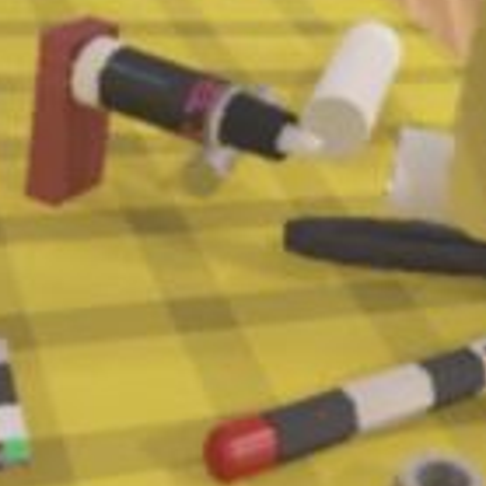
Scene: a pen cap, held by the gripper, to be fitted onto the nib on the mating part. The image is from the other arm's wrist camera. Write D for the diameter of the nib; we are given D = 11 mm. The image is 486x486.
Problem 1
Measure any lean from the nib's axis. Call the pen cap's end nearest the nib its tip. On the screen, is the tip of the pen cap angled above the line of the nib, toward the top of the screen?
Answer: No
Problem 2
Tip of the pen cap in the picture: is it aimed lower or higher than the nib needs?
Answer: lower
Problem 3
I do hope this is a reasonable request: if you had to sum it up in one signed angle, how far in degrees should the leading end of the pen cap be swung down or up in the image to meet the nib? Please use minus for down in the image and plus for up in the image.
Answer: +7°
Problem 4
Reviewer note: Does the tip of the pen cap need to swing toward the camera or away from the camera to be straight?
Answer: The tip needs to swing 23° away from the camera.
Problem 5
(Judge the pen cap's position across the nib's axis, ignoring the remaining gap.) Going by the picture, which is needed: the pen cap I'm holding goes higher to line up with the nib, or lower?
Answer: lower
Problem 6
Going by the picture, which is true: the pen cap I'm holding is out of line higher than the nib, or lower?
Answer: higher
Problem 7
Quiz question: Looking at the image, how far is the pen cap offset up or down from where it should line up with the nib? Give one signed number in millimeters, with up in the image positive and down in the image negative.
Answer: +1.4 mm
